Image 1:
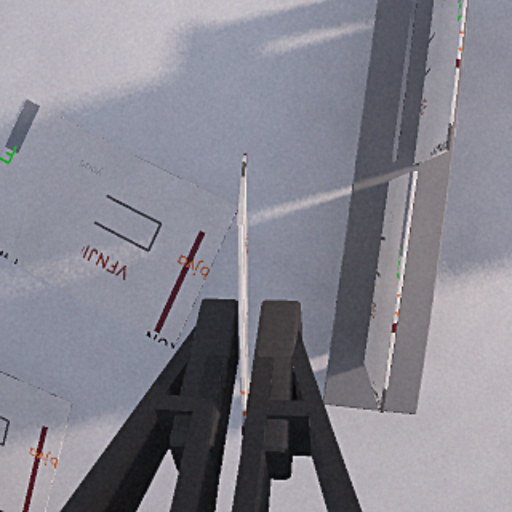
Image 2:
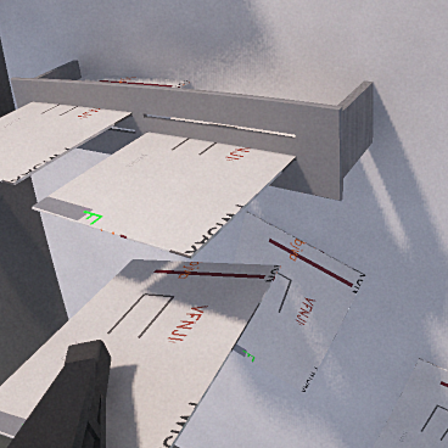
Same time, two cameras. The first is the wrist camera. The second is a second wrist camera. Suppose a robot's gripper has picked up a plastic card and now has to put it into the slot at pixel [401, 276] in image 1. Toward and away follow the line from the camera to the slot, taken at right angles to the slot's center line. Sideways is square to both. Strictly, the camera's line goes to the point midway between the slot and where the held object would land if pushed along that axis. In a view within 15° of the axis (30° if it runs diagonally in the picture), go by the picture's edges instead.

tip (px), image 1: [245, 249]
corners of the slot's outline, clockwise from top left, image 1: [411, 185], [416, 185], [391, 365], [386, 364]
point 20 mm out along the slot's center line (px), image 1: [410, 283]
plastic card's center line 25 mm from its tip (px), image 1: [244, 276]
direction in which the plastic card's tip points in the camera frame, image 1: [-0.15, -0.10, 0.98]
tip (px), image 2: [202, 263]
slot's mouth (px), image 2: [212, 124]
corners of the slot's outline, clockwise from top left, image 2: [145, 113], [292, 134], [292, 139], [145, 118]
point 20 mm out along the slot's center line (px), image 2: [173, 152]
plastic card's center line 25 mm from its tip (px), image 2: [168, 303]
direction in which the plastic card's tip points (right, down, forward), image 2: [0.43, -0.43, 0.79]
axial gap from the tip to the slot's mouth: 11.6 mm
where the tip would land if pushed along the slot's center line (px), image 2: [221, 244]
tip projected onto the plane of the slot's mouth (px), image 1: [249, 247]

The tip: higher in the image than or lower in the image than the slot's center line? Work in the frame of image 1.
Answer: higher

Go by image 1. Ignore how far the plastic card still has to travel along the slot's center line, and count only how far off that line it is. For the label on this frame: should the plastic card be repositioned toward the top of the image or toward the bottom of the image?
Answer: Bottom

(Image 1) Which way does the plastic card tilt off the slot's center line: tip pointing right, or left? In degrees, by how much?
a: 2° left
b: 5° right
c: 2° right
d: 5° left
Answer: d

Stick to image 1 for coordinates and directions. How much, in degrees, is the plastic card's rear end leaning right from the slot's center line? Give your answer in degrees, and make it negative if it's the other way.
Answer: 5

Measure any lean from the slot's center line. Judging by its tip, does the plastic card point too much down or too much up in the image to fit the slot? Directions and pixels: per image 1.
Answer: up

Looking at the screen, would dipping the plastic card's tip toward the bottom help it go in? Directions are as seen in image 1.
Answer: Yes

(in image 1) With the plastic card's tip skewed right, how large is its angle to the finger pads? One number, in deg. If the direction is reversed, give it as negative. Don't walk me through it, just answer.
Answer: -8

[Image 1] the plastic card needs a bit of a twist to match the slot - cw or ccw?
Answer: cw
